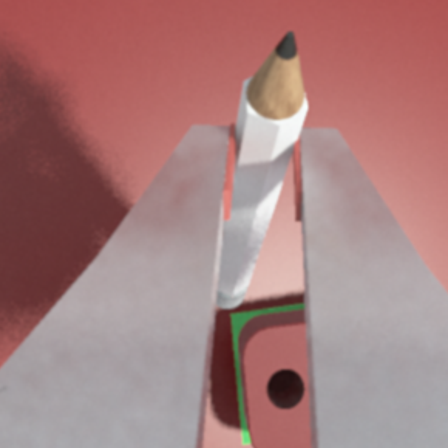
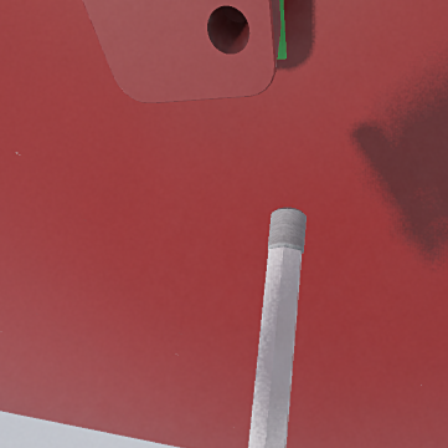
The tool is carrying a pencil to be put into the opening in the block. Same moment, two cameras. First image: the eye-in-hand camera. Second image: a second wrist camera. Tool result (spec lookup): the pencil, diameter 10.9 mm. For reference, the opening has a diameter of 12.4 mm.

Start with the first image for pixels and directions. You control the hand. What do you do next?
Tilt the pencil's rear end 22° down in the image, pivoting on its leading end. Move the pencil 0.0206 m right and 0.0348 m down in the image. Then guide it straight in.
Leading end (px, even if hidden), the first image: [226, 289]
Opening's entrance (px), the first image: [285, 389]
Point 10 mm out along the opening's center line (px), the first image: [289, 396]
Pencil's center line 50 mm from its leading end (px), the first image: [242, 227]
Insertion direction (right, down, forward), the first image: [-0.10, 0.17, 0.98]
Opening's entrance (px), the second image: [228, 31]
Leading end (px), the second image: [289, 213]
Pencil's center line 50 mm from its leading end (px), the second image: [273, 380]
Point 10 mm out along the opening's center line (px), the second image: [223, 46]
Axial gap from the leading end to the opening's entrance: 0.0368 m
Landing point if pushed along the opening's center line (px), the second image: [293, 142]
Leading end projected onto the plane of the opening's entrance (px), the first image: [222, 276]
